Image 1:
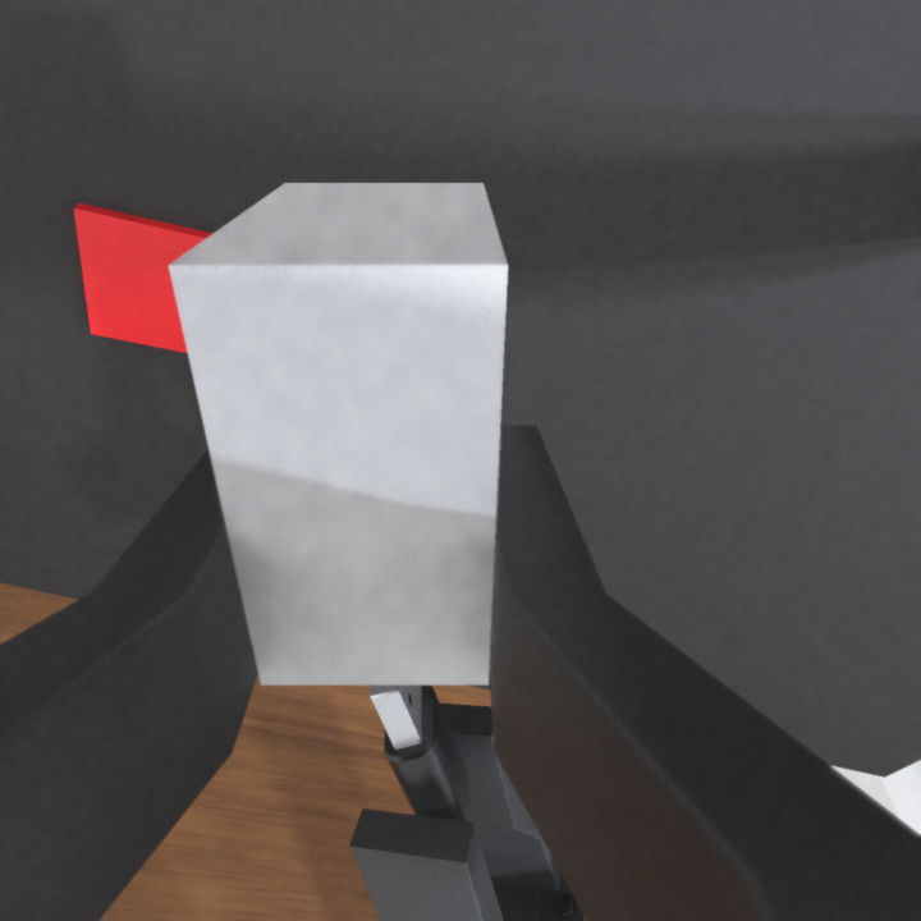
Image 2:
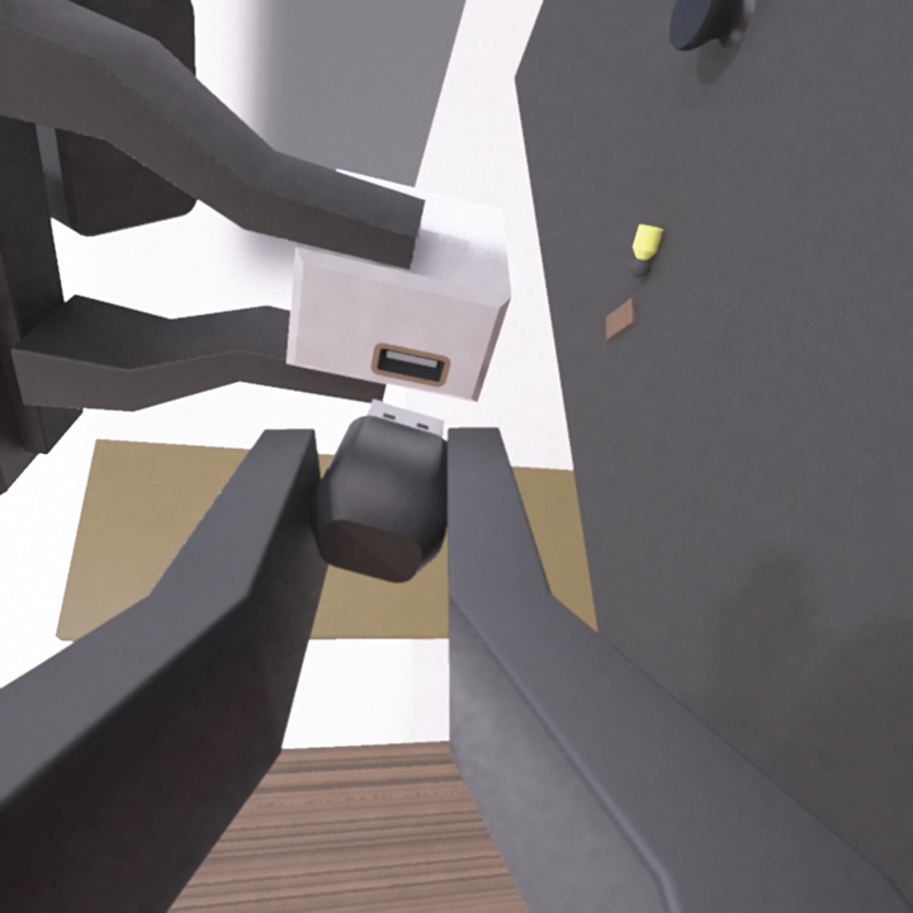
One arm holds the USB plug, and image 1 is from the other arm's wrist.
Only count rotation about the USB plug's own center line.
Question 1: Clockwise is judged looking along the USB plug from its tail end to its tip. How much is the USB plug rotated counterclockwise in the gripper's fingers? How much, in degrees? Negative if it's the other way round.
-17
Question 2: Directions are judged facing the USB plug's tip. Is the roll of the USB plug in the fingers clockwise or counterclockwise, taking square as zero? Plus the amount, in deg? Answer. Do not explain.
Counterclockwise, 17°
